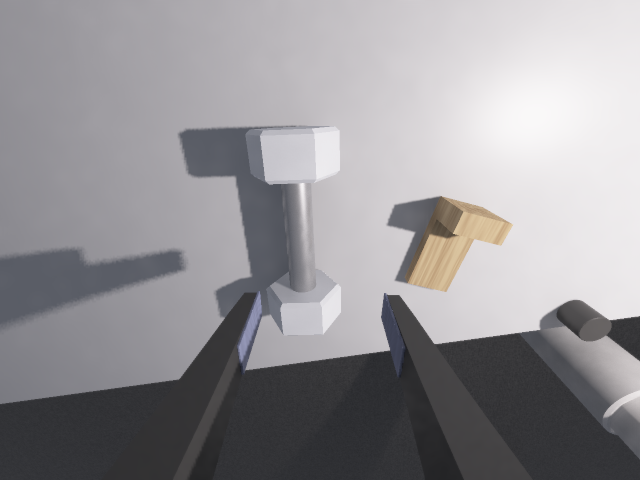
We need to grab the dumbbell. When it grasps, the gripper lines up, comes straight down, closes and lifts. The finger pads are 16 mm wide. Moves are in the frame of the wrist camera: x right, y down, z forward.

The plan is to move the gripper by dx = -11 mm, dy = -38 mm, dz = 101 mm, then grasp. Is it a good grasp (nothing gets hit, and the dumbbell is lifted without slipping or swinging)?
Yes

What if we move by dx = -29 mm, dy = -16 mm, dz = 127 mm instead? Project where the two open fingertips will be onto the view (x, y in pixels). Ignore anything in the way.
(259, 257) and (324, 258)

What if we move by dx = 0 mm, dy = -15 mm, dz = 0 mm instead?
(261, 274) and (382, 276)

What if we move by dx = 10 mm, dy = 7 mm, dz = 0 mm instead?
(280, 317) and (401, 319)

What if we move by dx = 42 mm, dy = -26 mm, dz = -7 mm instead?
(340, 254) and (468, 256)
